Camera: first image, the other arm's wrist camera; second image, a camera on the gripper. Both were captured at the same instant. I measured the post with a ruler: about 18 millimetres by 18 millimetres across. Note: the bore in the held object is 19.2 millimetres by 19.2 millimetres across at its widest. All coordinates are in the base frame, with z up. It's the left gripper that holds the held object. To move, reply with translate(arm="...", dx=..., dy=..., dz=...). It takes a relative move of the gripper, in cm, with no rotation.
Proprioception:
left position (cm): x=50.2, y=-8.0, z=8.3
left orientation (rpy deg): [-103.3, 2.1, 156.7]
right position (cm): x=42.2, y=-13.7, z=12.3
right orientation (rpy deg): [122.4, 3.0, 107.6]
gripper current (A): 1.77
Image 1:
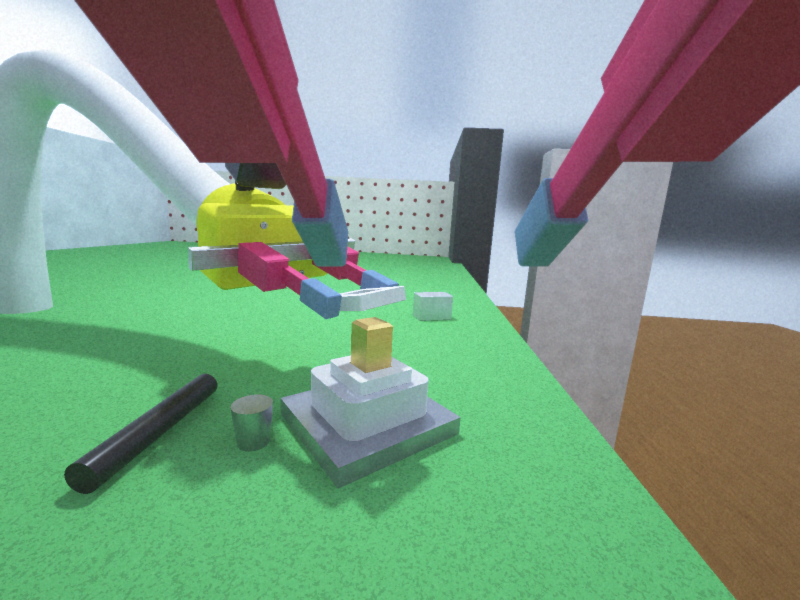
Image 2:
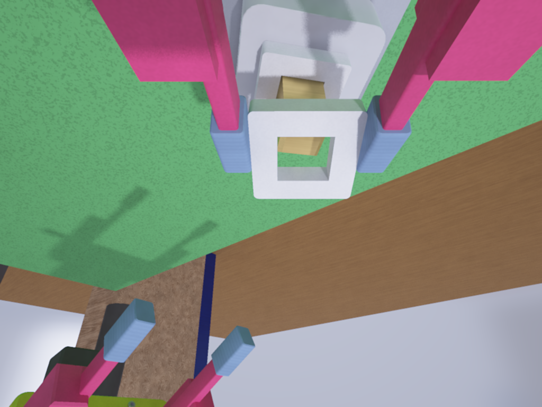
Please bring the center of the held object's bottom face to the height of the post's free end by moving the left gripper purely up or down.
translate(arm="left", dx=0.0, dy=0.0, dz=-0.8)
